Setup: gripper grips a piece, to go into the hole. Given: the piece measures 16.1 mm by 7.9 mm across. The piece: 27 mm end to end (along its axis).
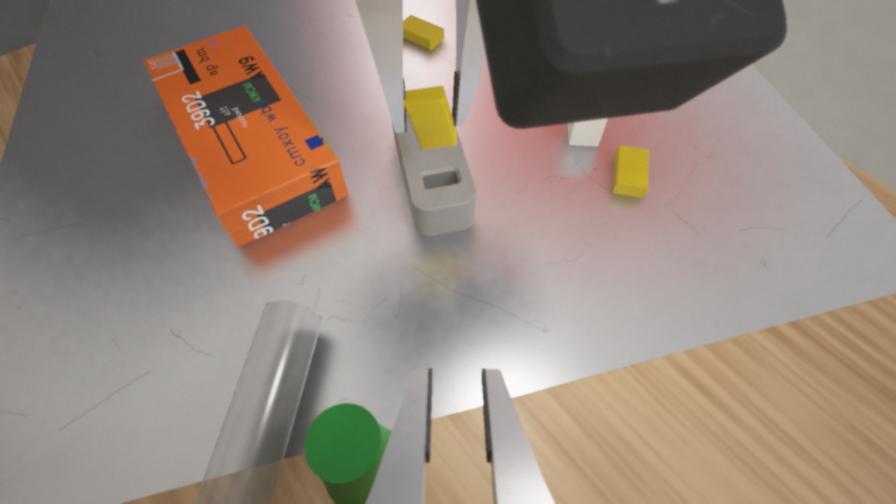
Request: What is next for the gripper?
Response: Tilt the piece's back end 11° right and 4° away from the camera, pivoting on its tip. Twist it 14° counterclockwise, as seen from its back end. Then guide it straight in.
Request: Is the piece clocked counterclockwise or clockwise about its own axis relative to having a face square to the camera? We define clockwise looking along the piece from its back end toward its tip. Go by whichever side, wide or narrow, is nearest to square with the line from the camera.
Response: Clockwise
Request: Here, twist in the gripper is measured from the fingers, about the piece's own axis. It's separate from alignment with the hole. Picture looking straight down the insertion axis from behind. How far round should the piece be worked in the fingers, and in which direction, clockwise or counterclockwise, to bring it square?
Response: 15° counterclockwise
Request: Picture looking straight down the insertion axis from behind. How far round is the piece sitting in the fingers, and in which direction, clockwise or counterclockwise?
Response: 15° clockwise
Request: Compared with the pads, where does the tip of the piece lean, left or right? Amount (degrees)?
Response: Right, 16°
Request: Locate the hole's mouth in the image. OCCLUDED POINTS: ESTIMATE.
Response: [440, 177]
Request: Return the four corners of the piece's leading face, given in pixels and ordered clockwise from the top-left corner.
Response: [421, 135], [457, 131], [456, 145], [420, 149]
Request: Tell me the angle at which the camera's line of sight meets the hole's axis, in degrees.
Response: 41°
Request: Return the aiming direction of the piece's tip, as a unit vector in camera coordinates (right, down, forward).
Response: [0.20, 0.45, 0.87]
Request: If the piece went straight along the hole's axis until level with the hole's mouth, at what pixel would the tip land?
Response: [440, 177]
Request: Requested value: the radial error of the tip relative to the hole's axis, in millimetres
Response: 0.1 mm
